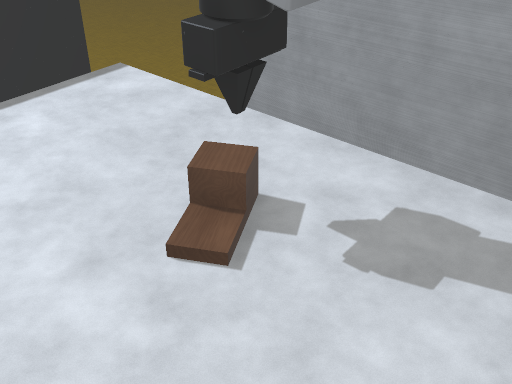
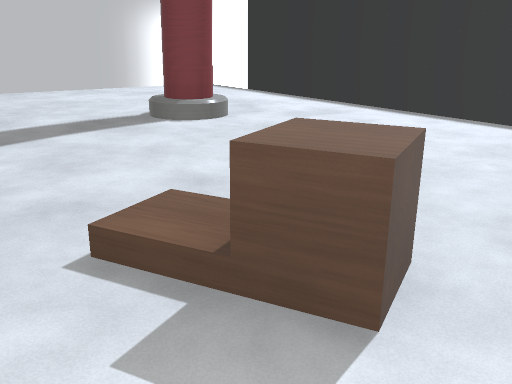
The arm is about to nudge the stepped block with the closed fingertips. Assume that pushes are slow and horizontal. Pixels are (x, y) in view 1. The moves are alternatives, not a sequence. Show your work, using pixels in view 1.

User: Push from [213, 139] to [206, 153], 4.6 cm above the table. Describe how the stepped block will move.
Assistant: Center of mass: [220, 192]
Looking along the push, its line passes 2.0 cm right of the center of mass.
Pushing on the right turns it counterclockwise.
Answer: It slides, and turns counterclockwise by about 10° (seen from above).

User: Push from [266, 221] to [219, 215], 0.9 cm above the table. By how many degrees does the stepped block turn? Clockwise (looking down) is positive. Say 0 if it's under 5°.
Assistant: Center of mass: [220, 192]
Looking along the push, its line passes 1.8 cm left of the center of mass.
Pushing on the left turns it clockwise.
Answer: 28

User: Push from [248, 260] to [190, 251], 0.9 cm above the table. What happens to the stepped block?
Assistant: Center of mass: [220, 192]
Looking along the push, its line passes 7.4 cm left of the center of mass.
Pushing on the left turns it clockwise.
Answer: It slides, and turns clockwise by about 20° (seen from above).
